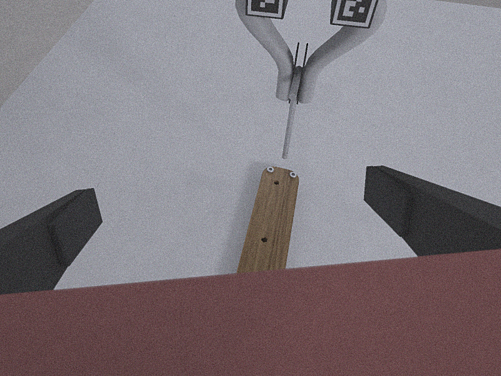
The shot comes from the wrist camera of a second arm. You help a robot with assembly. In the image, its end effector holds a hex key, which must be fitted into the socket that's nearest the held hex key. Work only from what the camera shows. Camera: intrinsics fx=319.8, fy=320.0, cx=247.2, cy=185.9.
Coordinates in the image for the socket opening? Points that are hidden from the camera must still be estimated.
(276, 182)

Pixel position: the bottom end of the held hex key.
(284, 157)

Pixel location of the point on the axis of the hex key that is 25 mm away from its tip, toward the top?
(289, 130)

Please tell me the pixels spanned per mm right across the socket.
1.3

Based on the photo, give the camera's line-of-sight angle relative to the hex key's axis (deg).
44

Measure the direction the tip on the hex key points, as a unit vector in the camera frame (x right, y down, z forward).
[-0.02, 0.62, 0.78]

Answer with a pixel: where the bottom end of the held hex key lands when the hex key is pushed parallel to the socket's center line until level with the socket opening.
(278, 182)

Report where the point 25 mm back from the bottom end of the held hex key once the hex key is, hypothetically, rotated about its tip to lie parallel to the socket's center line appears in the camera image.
(291, 129)

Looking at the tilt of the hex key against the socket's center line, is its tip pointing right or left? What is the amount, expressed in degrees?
4° right

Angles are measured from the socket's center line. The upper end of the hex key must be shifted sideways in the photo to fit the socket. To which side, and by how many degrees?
Right, 4°

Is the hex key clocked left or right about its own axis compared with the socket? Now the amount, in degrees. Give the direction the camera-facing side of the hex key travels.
Hard to tell from this view: probably between 35° left and 22° right. A closer look or another angle would help.
